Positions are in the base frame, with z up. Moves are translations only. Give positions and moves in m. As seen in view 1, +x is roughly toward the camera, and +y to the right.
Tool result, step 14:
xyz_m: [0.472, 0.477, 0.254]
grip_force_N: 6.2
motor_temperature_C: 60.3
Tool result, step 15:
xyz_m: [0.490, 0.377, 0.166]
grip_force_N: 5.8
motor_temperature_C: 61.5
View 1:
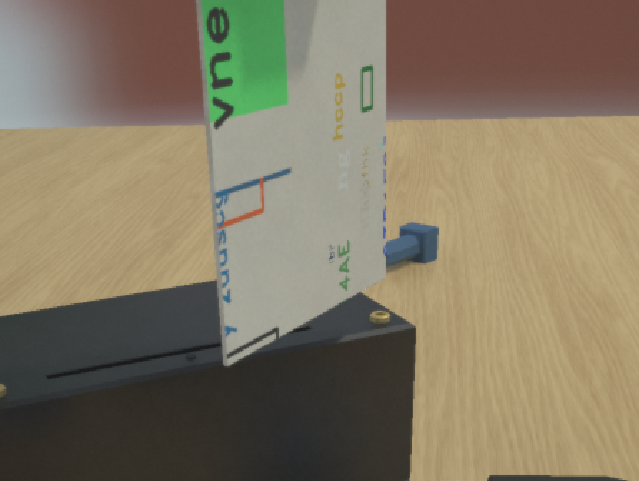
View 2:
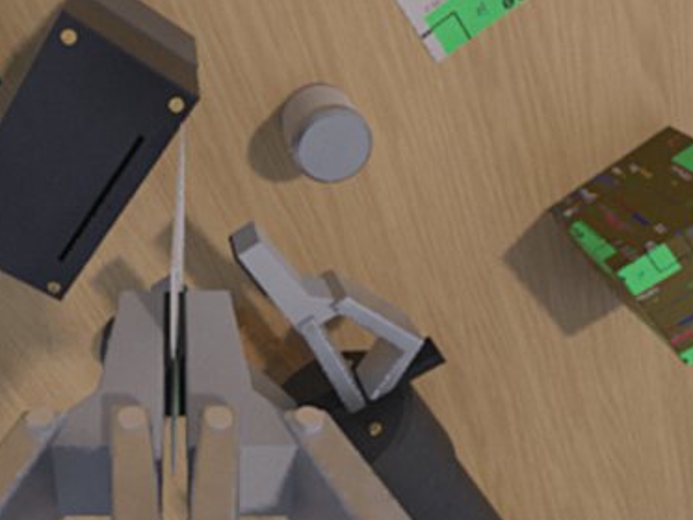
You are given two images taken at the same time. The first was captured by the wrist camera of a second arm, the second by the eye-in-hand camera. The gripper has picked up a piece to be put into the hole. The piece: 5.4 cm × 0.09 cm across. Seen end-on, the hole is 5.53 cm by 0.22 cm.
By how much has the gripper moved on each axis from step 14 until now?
[0.018, -0.100, -0.088]

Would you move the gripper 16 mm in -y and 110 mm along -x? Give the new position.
[0.380, 0.361, 0.166]

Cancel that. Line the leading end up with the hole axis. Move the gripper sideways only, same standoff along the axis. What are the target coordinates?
[0.473, 0.354, 0.166]

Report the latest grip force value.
5.8 N
